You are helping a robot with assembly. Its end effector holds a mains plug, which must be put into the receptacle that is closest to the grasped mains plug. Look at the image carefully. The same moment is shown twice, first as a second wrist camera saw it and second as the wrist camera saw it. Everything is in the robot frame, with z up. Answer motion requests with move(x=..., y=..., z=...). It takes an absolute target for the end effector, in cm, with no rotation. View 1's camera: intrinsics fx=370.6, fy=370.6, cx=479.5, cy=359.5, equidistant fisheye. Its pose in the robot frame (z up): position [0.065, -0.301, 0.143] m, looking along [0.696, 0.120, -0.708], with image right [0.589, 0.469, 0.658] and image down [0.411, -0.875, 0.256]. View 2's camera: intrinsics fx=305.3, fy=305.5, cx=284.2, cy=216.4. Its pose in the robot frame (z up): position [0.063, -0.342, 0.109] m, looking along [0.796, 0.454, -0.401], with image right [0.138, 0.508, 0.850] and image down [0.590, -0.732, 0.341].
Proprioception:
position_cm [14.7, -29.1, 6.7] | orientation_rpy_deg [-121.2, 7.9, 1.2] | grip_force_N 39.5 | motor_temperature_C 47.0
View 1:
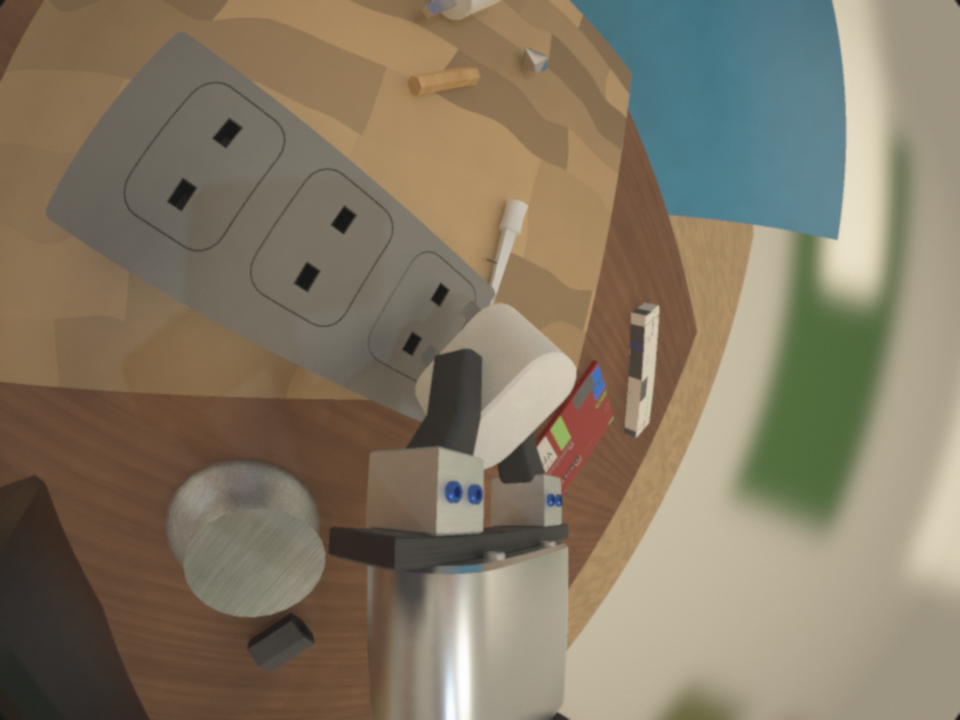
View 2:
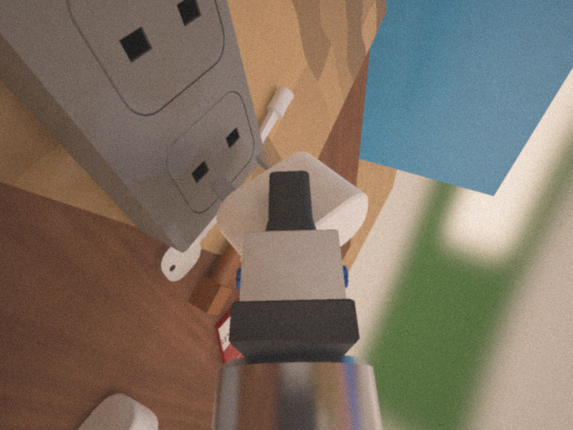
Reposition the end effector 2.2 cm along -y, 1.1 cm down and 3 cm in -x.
move(x=11.7, y=-31.3, z=5.6)
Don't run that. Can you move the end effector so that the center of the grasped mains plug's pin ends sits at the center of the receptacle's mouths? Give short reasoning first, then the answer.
Now at [14.7, -29.1, 6.7]
Move by [-0.3, 0.1, -1.1]
x: 14.7 - 0.3 = 14.4
y: -29.1 + 0.1 = -29.0
z: 6.7 - 1.1 = 5.6
So: move(x=14.4, y=-29.0, z=5.6)
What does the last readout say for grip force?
39.5 N
